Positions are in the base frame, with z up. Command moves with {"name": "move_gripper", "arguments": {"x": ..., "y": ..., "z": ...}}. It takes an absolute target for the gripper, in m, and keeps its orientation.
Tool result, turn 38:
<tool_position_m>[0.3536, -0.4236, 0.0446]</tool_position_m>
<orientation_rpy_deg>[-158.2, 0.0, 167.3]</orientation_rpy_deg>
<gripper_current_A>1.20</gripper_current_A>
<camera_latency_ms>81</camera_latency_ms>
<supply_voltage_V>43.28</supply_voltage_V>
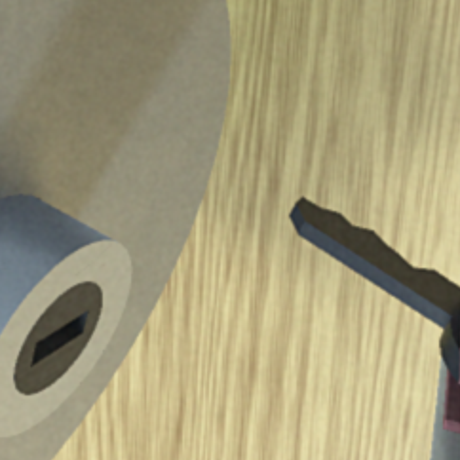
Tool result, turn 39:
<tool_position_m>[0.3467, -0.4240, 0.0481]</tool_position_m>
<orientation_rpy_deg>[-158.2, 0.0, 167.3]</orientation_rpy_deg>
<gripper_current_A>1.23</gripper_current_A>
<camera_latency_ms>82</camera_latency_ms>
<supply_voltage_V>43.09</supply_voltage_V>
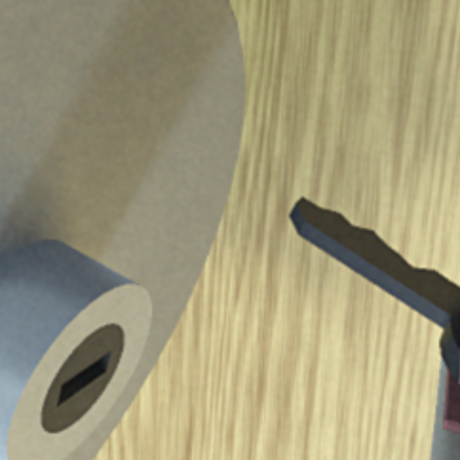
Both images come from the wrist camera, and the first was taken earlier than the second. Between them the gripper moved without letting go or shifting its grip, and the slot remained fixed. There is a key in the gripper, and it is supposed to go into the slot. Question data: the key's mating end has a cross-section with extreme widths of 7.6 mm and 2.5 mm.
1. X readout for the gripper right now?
0.3467 m
